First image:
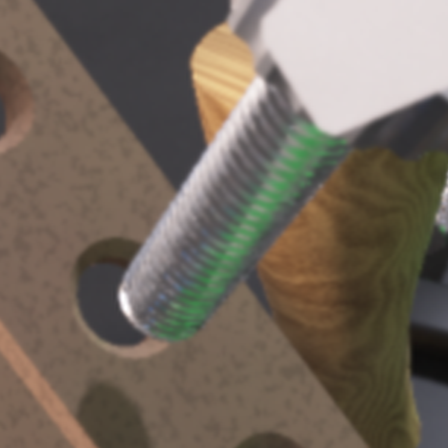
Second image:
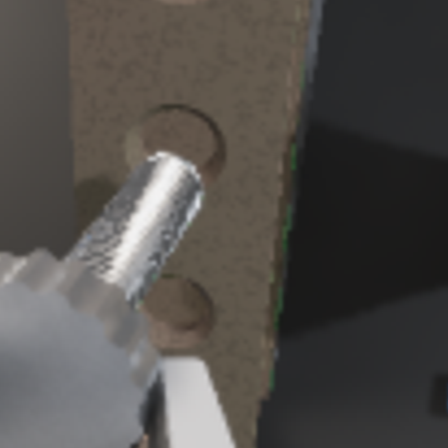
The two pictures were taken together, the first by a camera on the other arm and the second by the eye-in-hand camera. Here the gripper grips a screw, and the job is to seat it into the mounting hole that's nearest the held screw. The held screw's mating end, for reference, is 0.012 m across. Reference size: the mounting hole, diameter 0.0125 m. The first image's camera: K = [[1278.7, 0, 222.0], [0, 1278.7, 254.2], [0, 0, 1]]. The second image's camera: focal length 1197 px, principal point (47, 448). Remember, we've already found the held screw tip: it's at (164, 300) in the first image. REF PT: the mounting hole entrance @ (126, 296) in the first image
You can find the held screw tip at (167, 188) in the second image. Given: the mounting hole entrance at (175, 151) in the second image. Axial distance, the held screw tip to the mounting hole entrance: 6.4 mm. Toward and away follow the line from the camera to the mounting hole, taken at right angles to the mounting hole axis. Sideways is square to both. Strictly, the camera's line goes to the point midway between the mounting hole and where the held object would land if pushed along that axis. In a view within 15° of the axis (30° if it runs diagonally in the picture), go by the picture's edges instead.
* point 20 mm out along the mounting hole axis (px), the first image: (205, 243)
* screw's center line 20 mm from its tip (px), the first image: (218, 227)
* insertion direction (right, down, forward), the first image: [-0.52, 0.34, 0.78]
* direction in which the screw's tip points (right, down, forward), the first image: [-0.35, 0.44, 0.83]
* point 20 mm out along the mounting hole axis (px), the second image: (153, 219)
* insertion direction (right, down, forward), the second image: [0.23, -0.68, 0.69]
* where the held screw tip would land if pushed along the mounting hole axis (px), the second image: (173, 167)
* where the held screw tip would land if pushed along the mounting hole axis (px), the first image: (140, 316)
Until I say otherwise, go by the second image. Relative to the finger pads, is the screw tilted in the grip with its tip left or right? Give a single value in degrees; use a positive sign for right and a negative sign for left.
19
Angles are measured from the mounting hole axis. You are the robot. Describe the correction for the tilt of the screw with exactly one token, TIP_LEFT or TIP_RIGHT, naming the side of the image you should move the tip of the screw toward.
TIP_LEFT
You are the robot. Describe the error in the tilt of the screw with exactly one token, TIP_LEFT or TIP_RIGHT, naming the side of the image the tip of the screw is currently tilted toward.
TIP_RIGHT
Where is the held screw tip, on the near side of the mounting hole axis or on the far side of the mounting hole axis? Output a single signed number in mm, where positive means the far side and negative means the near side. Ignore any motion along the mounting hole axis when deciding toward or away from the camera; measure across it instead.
3.0
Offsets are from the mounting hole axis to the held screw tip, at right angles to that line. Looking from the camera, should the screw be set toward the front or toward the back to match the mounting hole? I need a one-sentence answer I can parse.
It should be set toward the front.
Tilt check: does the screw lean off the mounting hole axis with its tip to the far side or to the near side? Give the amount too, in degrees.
far side, 9°
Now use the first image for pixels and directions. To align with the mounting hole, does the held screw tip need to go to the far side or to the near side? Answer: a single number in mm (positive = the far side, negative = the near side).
-0.1
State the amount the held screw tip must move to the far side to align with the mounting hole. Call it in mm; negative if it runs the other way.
-0.1
